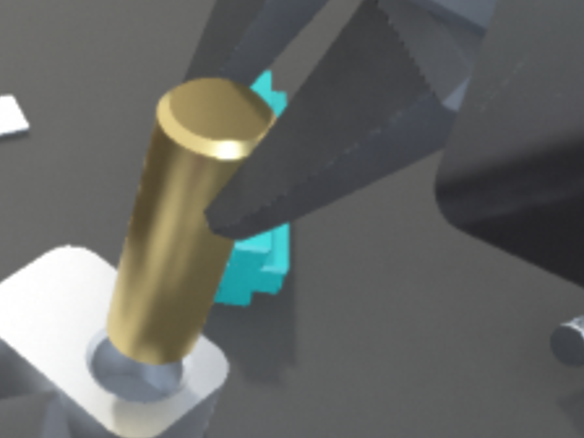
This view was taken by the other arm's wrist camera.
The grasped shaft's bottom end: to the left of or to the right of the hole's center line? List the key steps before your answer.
Leading end at [150, 333], hole at [138, 360]
Gap along the axis ≈ 11.2 mm
Pushed straight in, it lands at [143, 359]
Its miss has a component of 4.4 px to the right
Scale that way ≈ 3.68 px/mm
Offset = 4.4 / 3.68 = 1.2 mm
Answer: right
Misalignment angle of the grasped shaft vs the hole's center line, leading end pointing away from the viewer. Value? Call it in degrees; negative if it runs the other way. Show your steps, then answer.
If it were straight, the grasped shaft would be seen about 42° from end-on
It's seen about 43° from end-on
Its top leans 43 - 42 = 1° away from the viewer, so its leading end points toward the viewer
Answer: -1
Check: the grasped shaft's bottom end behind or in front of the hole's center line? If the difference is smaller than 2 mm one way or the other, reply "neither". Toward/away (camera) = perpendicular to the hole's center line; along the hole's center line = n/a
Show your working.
Leading end at [150, 333], hole at [138, 360]
Gap along the axis ≈ 11.2 mm
Pushed straight in, it lands at [143, 359]
Its miss has a component of 1.5 px away from the viewer
Scale that way ≈ 2.81 px/mm
Offset = 1.5 / 2.81 = 0.5 mm
Answer: neither
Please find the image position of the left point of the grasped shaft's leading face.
[112, 323]
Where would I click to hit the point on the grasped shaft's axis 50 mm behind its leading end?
[197, 182]
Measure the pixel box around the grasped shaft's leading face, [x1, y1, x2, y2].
[111, 304, 189, 363]
